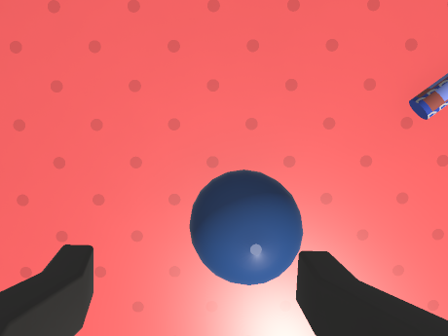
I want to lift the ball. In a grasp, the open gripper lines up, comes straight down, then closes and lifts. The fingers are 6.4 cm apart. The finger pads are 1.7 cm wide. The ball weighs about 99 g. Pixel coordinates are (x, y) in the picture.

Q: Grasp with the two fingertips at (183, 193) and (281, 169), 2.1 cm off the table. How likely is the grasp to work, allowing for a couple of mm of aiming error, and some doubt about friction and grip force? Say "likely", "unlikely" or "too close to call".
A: too close to call
